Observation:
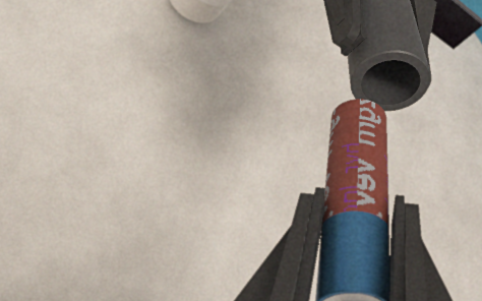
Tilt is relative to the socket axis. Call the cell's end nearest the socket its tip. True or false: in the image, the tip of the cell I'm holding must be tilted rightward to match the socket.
False
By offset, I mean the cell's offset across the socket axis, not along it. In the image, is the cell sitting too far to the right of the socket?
No
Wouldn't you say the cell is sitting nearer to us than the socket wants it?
Yes
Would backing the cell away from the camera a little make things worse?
No
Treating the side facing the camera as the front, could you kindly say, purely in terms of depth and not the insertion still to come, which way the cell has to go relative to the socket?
Toward the back
